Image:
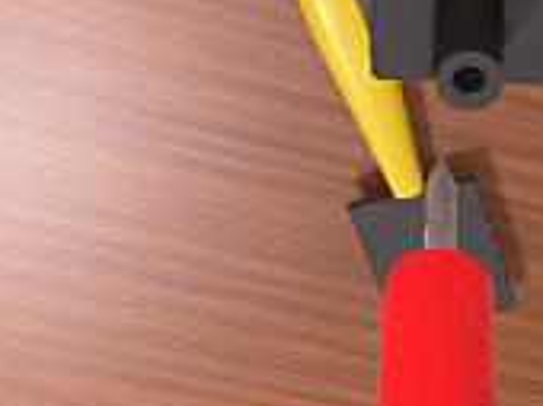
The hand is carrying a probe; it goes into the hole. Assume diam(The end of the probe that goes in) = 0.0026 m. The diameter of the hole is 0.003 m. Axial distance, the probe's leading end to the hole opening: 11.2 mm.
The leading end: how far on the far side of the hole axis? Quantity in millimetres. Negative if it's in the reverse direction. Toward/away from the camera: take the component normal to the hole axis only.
1.3
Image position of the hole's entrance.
(469, 81)
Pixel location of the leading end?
(441, 160)
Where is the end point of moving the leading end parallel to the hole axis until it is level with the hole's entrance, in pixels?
(443, 92)
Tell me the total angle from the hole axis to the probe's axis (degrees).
0.9
